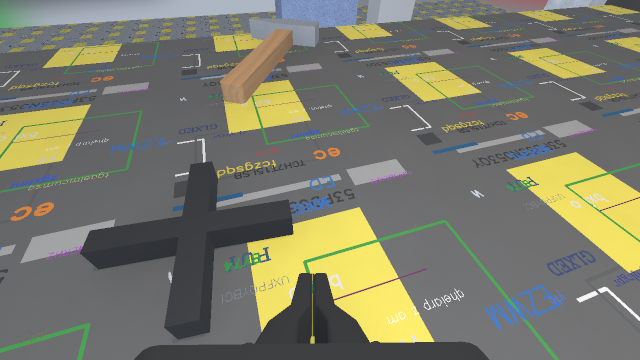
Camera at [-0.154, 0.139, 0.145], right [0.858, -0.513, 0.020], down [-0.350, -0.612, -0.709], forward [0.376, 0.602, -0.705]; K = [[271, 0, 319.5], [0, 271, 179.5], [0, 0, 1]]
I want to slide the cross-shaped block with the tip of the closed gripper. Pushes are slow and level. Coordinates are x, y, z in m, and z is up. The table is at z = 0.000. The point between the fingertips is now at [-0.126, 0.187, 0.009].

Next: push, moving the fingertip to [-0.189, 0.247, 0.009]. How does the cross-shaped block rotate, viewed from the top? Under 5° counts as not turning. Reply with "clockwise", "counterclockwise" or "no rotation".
clockwise

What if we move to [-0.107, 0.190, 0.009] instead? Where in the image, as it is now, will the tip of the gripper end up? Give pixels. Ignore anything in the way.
[340, 270]

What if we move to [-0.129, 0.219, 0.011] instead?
[280, 245]

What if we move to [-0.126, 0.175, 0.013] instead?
[325, 313]
